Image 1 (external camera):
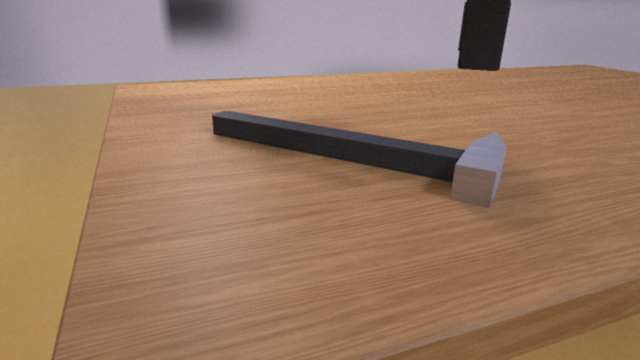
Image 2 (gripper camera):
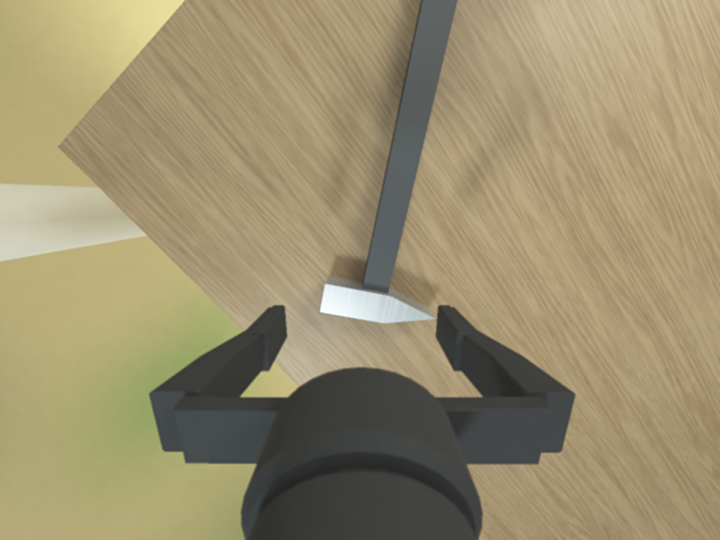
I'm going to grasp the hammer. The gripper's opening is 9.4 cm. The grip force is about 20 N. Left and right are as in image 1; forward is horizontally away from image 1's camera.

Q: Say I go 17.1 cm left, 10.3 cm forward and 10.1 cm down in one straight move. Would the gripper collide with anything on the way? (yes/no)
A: yes
